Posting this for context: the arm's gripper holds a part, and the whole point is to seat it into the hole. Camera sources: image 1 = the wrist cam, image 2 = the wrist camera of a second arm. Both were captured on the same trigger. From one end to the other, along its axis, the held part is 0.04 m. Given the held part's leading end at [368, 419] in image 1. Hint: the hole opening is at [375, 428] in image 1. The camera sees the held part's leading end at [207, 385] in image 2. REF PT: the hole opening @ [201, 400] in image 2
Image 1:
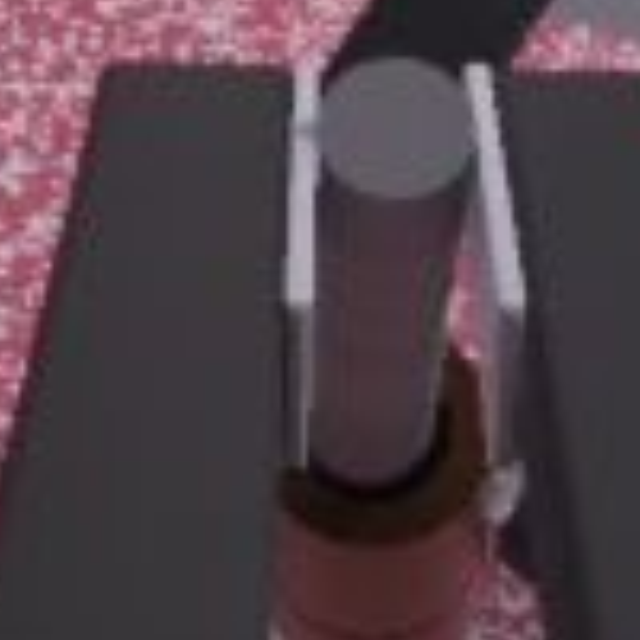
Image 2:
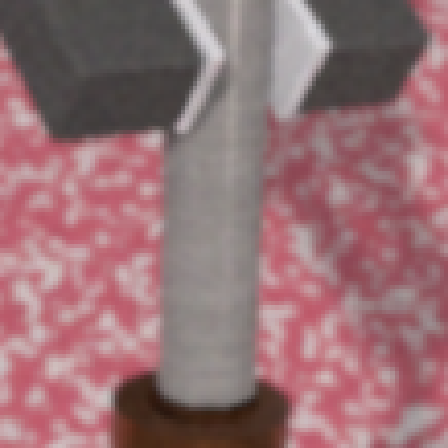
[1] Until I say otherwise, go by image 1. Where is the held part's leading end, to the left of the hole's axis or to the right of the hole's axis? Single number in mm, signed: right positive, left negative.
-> -0.5
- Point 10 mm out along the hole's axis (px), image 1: [376, 367]
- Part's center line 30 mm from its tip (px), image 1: [388, 211]
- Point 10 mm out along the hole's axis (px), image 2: [208, 300]
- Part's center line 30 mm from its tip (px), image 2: [217, 68]
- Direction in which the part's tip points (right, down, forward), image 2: [-0.04, 0.93, 0.36]
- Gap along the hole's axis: 1.5 mm
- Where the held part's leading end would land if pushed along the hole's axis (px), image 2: [206, 399]
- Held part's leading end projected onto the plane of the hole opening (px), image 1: [368, 428]
